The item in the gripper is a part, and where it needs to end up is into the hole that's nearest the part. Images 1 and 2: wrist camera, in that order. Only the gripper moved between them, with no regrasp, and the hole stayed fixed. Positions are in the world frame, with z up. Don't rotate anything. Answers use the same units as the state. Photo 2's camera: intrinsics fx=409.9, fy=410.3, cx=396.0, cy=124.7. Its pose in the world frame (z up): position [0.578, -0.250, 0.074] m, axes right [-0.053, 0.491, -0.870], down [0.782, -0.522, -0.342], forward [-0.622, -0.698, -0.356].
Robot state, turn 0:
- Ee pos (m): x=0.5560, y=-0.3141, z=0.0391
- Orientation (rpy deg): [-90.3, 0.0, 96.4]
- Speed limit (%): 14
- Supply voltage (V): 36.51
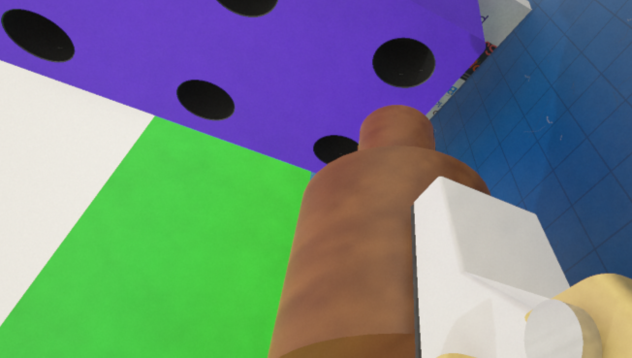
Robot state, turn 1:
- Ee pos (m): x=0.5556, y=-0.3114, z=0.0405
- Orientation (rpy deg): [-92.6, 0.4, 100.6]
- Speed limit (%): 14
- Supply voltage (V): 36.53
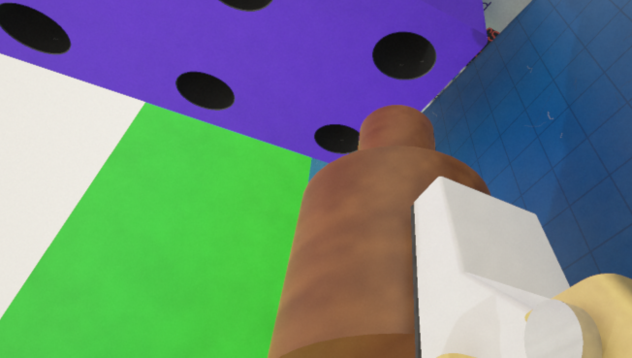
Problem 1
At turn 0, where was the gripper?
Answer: x=0.5560, y=-0.3141, z=0.0391
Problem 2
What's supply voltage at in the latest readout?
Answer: 36.53 V
